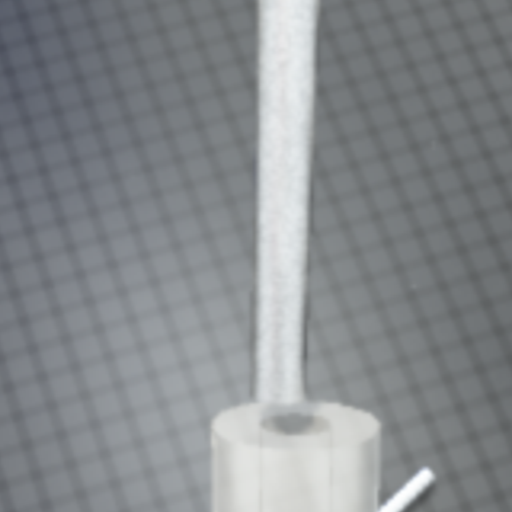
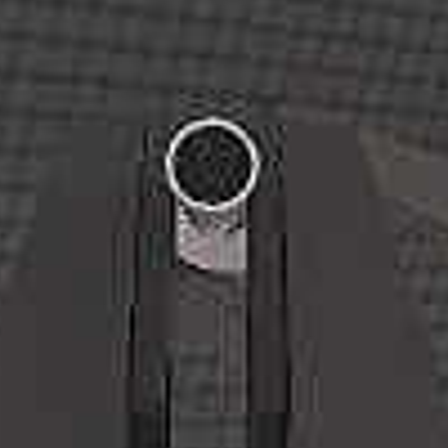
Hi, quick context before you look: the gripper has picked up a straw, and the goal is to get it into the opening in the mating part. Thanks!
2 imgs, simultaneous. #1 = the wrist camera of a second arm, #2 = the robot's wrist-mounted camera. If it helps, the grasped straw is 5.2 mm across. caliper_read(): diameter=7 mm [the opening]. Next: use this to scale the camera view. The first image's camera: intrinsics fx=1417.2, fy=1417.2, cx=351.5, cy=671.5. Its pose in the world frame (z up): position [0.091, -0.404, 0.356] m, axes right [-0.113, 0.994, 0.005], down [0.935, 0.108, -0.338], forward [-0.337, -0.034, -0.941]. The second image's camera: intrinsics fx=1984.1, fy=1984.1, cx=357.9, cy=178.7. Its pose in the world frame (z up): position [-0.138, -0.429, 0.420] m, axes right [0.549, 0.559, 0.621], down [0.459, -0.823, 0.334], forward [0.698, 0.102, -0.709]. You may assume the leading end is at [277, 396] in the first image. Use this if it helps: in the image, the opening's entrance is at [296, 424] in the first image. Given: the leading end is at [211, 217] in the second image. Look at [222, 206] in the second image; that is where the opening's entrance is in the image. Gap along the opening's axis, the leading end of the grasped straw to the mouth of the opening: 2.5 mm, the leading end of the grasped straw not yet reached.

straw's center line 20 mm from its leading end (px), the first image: [284, 174]
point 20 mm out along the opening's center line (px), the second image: [218, 204]
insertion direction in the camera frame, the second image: [-0.04, 0.02, 1.00]
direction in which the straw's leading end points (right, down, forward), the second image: [-0.07, 0.04, 1.00]
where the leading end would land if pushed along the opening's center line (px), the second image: [212, 217]
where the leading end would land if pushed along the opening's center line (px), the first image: [277, 422]

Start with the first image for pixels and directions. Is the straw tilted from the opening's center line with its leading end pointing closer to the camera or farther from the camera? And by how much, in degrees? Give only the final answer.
1.2° farther

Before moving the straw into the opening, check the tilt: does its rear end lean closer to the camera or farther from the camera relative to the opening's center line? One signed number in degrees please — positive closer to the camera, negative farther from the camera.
1.2

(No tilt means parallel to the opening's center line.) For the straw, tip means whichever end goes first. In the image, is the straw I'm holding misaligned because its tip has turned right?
No
